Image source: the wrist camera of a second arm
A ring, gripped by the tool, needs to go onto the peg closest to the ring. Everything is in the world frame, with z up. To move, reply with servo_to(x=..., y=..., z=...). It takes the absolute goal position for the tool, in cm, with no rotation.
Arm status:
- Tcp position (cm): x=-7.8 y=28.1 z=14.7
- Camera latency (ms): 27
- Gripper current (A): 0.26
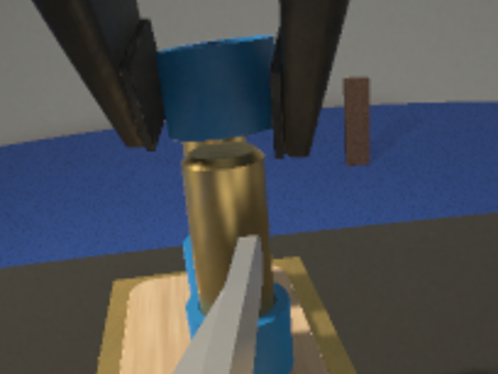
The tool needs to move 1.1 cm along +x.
servo_to(x=-6.7, y=28.1, z=14.7)
